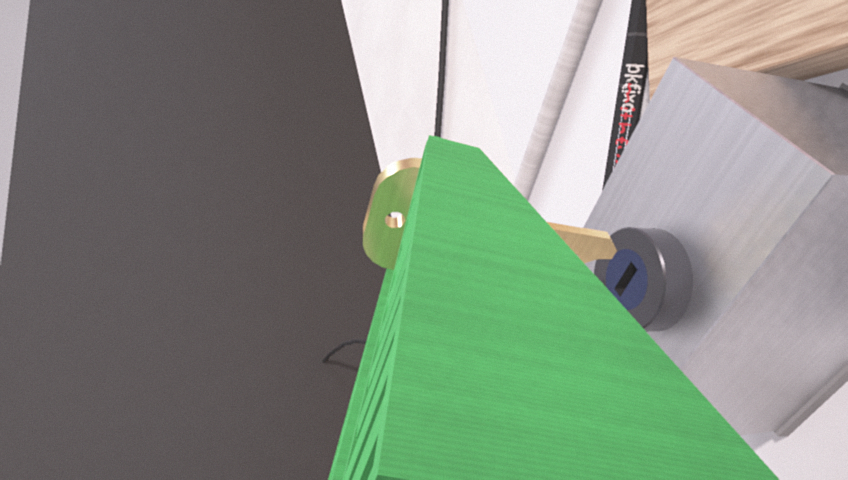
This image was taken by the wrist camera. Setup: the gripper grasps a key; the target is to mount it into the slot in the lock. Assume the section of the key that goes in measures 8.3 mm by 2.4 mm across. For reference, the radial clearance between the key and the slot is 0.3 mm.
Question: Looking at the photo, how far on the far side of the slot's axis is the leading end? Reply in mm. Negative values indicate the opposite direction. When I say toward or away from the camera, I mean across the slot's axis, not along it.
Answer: -4

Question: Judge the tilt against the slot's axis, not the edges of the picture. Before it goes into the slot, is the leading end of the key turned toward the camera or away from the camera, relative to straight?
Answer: toward

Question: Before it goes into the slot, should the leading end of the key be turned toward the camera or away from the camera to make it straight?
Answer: away

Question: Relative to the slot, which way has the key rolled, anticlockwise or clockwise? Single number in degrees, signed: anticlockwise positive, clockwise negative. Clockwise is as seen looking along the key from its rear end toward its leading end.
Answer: -2

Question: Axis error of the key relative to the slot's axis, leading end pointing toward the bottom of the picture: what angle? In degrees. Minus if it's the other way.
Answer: 7

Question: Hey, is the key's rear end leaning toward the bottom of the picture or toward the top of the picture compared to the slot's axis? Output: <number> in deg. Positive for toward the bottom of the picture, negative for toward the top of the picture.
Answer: -7

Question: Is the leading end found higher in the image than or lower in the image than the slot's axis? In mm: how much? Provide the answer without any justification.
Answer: higher, 6 mm

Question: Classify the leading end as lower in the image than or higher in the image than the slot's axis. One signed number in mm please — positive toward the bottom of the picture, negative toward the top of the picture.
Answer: -6
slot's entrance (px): [625, 279]
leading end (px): [612, 251]
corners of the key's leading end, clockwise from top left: [613, 243], [616, 250], [611, 258], [608, 251]
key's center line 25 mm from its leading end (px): [509, 234]
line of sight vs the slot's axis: 50°
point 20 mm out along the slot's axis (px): [553, 278]
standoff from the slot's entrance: 7 mm
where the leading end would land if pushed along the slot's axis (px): [636, 252]
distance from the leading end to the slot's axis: 7 mm
